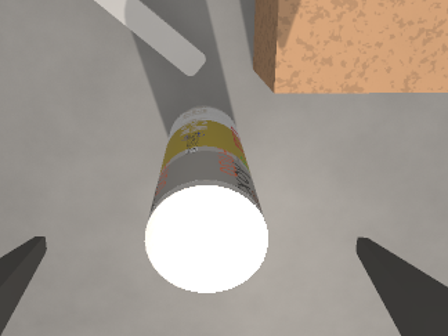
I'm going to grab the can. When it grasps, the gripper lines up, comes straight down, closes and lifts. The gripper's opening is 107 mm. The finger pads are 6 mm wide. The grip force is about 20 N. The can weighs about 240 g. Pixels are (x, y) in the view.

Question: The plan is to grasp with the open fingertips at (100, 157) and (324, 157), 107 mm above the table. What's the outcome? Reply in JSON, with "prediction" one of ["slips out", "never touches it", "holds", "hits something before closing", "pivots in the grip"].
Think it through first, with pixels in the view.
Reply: Way in: clear.
The fingers overlap it by 27 mm from their tips.
They meet a corner or a slope.
That's too steep for friction to hold.
Answer: {"prediction": "slips out"}
